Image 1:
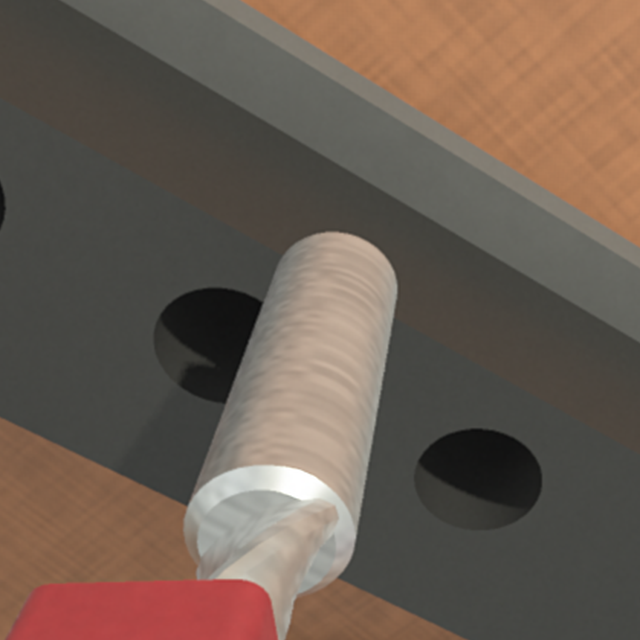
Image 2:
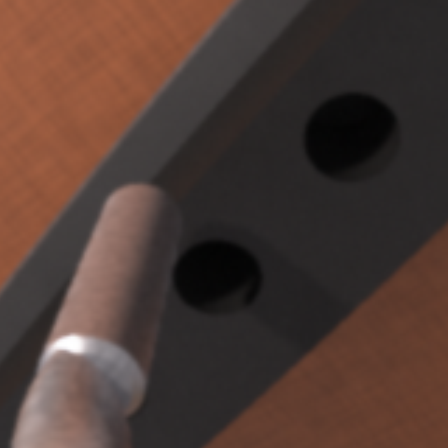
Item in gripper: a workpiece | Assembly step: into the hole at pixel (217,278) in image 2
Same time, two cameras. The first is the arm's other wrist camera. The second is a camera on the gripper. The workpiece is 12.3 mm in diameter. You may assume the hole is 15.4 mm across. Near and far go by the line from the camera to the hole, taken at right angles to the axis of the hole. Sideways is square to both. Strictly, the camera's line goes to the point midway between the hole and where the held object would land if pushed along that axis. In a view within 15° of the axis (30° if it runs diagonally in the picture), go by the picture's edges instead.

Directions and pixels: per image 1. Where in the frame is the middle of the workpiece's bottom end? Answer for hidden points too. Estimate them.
[337, 281]
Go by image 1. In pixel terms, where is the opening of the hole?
[223, 347]
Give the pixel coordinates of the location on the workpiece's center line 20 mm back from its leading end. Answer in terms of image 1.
[310, 383]
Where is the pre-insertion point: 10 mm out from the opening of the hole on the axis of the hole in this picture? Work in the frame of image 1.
[201, 397]
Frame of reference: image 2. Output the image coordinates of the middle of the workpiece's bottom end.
[143, 217]
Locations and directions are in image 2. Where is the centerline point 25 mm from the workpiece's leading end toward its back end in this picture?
[115, 304]
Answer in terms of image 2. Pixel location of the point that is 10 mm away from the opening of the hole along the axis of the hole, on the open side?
[215, 312]
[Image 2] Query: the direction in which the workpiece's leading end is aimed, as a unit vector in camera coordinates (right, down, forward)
[0.00, -0.45, 0.89]
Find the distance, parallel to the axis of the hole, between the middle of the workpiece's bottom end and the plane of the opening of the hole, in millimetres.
7.2 mm
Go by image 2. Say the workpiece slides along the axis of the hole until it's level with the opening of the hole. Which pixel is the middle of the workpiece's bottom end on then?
[148, 195]
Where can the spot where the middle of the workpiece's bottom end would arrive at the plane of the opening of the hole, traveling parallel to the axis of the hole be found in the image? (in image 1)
[347, 249]
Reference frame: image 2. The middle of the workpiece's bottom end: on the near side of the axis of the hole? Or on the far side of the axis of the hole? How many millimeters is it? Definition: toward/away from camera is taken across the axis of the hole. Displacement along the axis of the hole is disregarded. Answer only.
13.9 mm to the near side
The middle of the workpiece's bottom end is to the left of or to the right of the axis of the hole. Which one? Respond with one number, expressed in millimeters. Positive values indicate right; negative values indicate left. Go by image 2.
-13.3
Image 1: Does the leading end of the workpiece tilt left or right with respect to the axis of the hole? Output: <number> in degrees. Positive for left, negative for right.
1
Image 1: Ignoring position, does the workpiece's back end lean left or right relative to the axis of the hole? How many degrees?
1° right
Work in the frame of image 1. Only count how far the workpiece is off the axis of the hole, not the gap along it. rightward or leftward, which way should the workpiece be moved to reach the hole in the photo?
leftward
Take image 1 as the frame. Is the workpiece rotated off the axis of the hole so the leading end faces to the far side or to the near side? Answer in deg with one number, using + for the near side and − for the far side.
-3
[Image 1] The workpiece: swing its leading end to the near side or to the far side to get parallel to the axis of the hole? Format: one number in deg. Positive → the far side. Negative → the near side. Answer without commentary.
-3
